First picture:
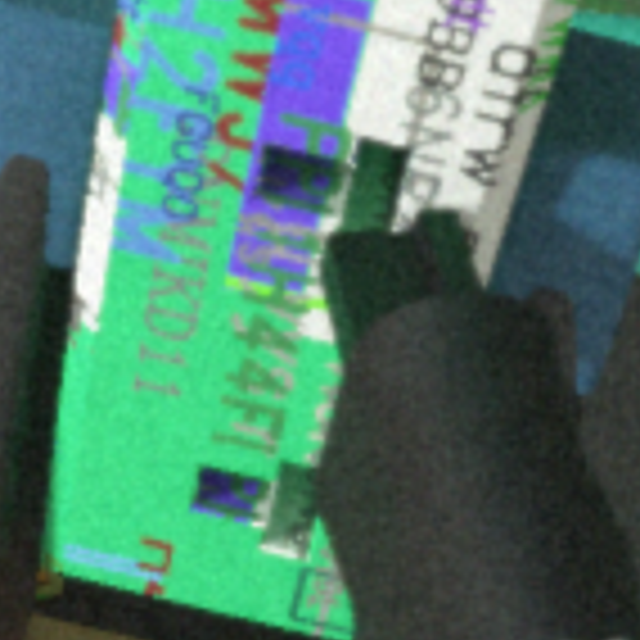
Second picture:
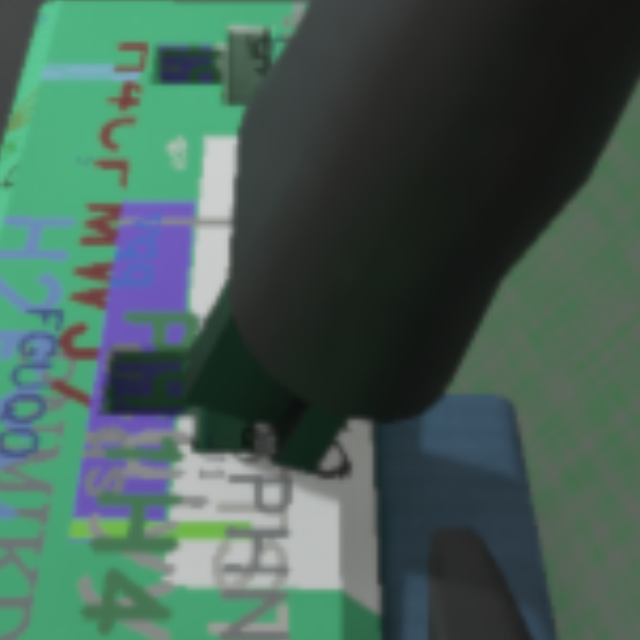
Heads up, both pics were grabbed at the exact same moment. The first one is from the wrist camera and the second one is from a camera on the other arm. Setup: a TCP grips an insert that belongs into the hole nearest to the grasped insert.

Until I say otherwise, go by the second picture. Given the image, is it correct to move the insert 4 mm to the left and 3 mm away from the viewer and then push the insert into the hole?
Not yet. Swing the insert's back end 20° to the left and 4° away from the viewer, pivoting on its tip. Then make that move, and slide it straight in.
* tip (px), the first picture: (381, 250)
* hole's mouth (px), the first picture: (330, 190)
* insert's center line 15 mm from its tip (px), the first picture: (433, 427)
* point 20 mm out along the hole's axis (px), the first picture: (273, 403)
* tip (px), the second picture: (248, 396)
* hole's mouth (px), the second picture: (182, 381)
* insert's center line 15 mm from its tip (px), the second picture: (344, 228)
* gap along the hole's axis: 2 mm
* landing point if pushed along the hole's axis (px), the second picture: (248, 415)
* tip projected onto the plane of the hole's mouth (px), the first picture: (385, 233)
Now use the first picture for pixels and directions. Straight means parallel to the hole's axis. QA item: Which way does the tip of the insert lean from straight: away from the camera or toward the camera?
The tip leans 3° toward the camera.
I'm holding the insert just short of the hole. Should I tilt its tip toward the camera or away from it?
Away from the camera.
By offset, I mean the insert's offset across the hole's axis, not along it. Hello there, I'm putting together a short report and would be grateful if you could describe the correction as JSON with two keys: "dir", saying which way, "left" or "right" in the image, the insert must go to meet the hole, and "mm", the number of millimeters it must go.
{"dir": "left", "mm": 4}
